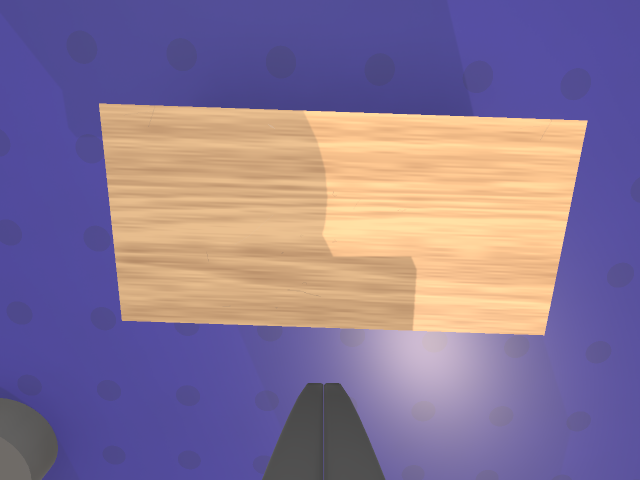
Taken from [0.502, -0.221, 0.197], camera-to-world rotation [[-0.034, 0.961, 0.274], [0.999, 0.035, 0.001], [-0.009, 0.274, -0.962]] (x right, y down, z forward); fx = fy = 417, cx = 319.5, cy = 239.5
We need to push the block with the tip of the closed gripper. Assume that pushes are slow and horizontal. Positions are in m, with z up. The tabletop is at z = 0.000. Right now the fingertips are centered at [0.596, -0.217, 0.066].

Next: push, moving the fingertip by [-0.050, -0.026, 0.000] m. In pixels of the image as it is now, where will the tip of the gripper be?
[251, 258]

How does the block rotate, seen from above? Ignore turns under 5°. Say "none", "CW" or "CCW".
CW

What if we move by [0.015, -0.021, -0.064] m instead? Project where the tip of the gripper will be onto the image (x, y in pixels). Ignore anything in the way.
[281, 338]

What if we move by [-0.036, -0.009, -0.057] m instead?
[307, 248]

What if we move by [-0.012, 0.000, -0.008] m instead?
[324, 349]
